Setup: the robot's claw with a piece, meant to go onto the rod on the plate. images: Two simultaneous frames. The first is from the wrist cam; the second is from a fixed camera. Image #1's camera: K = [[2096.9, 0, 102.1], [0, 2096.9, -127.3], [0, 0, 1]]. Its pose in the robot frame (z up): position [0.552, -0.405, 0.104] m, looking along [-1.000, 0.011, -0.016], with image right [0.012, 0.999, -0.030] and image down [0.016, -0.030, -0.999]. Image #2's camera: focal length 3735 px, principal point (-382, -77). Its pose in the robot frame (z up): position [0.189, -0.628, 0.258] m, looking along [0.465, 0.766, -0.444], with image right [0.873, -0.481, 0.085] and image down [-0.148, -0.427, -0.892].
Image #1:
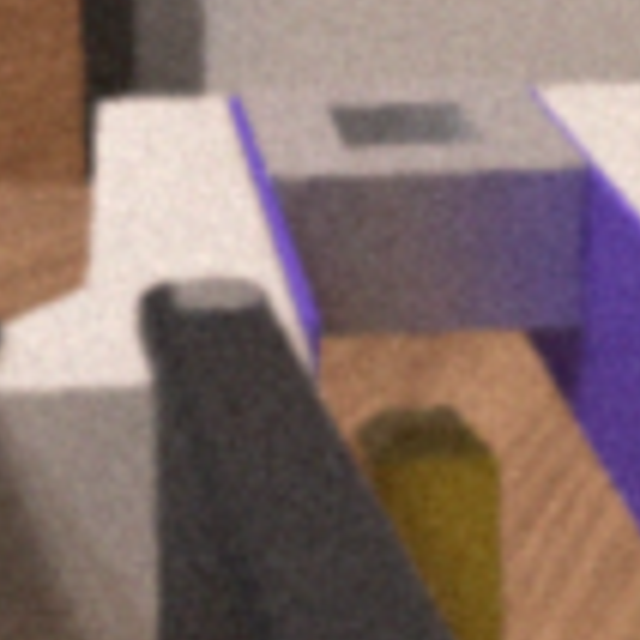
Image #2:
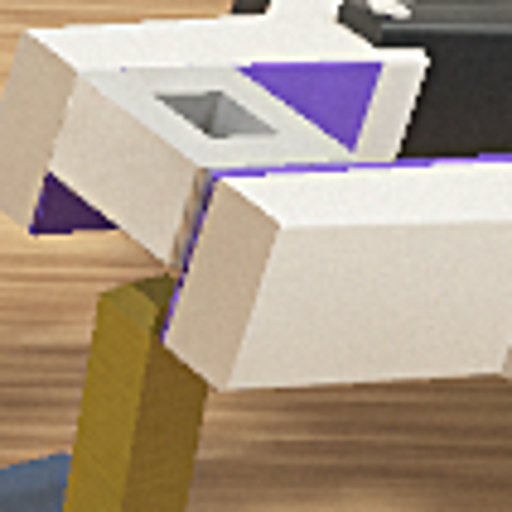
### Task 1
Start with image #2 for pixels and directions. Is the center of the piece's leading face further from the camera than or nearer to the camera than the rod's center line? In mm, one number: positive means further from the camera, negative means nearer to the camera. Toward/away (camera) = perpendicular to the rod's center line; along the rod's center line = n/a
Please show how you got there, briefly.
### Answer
Image #2: lower end at (184, 213), rod at (163, 290)
Image #1: lower end at (402, 276), rod at (423, 416)
Let g be the gap along the axis, d the offset away from image #2's camera, and s the offset to the right in image #2
s ≈ 0.8 mm
In image #2 it looks 7.9 mm out along the axis: 0.86 g + 0.51 d = 7.9
In image #1 it looks -1.2 mm across the axis (right is positive): 0.84 d - 0.54 s = -1.2
Solving: g = 9.7 mm, d = -0.9 mm
Final answer: -0.9

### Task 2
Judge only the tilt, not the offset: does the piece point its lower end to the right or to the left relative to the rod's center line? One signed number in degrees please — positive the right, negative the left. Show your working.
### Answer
Lower end at (184, 213)
10 mm back along its center line: (213, 124)
If it were straight, that would be at (200, 126)
The difference has a component of 12.7 px to the right
At about 10.34 px/mm, that's 12.7 / 10.34 = 1.2 mm
Its top leans asin(1.2 / 10) = 7° that way, so its lower end points to the left
Final answer: -7

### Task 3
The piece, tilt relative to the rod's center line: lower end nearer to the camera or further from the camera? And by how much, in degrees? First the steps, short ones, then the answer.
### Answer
If it were straight, the piece would be seen about 60° from end-on
It's seen about 67° from end-on
Its top leans 67 - 60 = 7° further from the camera, so its lower end points nearer to the camera
Final answer: Nearer, 7 deg
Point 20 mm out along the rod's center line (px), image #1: (415, 130)
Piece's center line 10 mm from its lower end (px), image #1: (402, 139)
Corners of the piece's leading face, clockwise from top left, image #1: (239, 230), (515, 220), (589, 329), (272, 342)
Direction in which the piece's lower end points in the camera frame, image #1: [0.02, 0.98, 0.18]
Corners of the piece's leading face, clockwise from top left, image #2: (42, 168), (198, 159), (328, 258), (169, 270)
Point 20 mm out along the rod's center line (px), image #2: (193, 118)
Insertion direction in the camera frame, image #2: [-0.08, 0.89, 0.44]
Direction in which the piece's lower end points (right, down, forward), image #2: [-0.23, 0.91, 0.36]
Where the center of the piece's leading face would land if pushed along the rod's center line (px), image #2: (169, 295)
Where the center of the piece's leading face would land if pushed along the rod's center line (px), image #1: (406, 416)

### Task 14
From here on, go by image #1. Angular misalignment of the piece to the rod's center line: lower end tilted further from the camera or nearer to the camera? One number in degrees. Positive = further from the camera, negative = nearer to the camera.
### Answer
+9

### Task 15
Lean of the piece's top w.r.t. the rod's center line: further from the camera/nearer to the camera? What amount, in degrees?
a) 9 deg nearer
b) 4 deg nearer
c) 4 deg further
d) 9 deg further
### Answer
a
